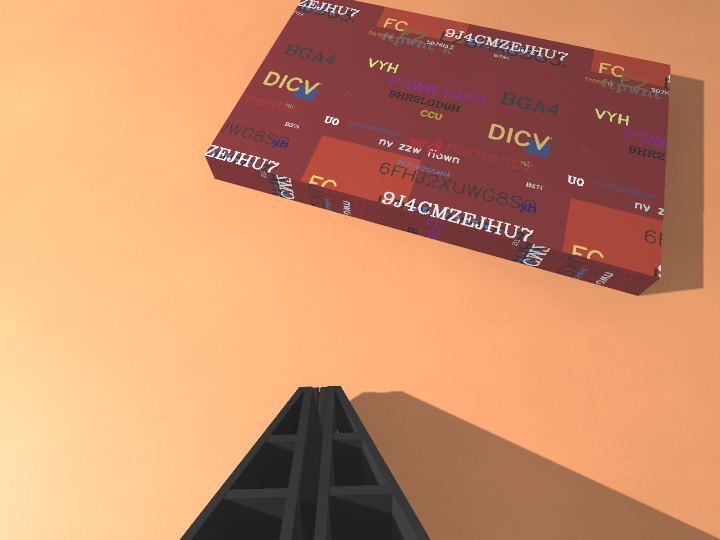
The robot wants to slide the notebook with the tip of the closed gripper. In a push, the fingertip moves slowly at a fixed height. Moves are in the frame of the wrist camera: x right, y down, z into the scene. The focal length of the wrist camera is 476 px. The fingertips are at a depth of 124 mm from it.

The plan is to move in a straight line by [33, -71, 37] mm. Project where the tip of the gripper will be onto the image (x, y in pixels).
[428, 164]

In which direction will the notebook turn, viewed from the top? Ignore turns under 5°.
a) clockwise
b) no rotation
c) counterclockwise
b

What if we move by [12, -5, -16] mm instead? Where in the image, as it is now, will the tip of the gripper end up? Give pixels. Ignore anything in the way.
[367, 402]
